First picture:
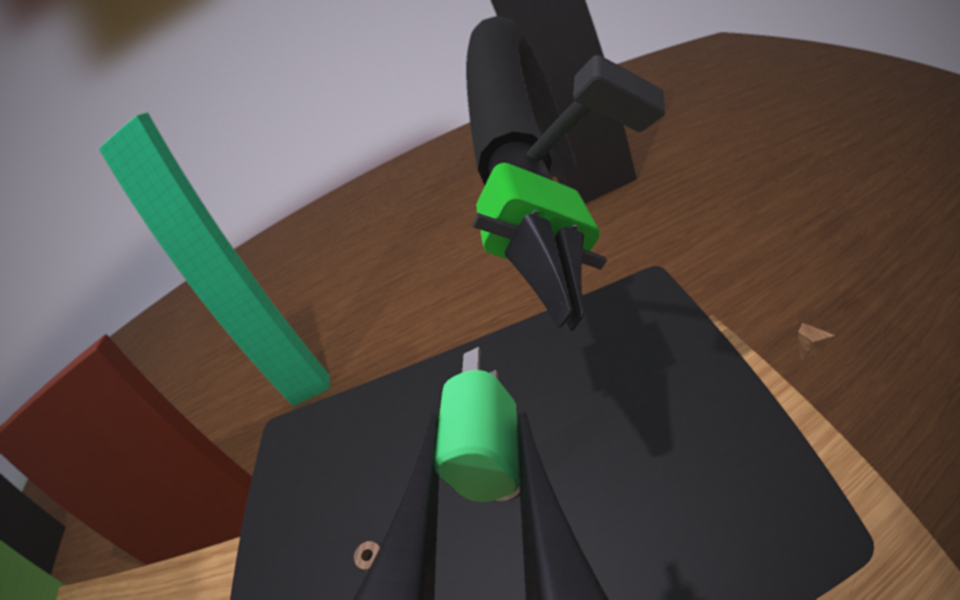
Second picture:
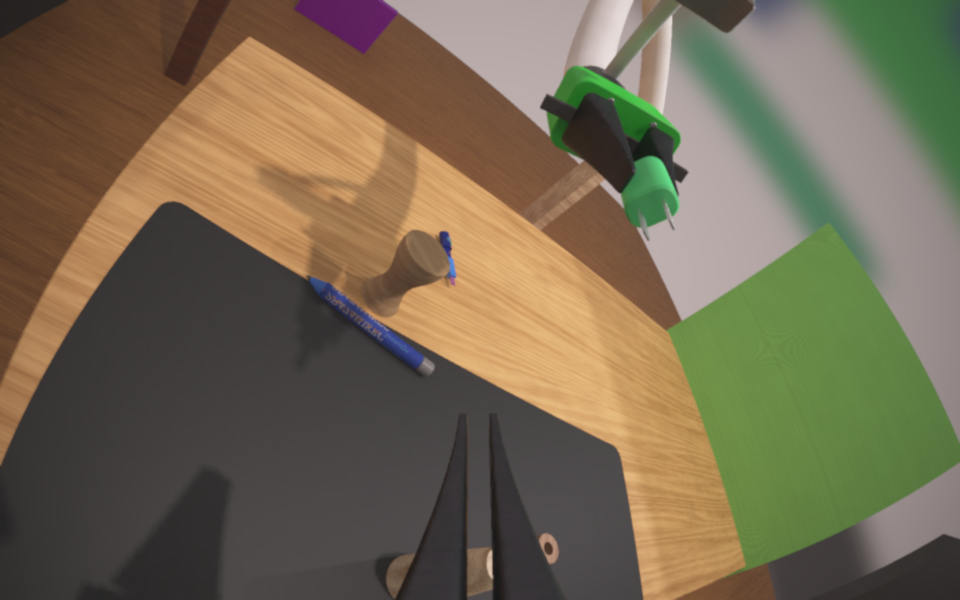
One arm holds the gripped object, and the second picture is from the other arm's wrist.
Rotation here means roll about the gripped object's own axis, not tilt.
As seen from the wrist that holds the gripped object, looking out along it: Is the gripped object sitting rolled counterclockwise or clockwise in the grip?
Counterclockwise
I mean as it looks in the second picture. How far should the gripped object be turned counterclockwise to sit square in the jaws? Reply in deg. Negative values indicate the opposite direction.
31.4
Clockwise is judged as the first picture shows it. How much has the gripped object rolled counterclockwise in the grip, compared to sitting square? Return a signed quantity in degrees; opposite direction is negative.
31.4
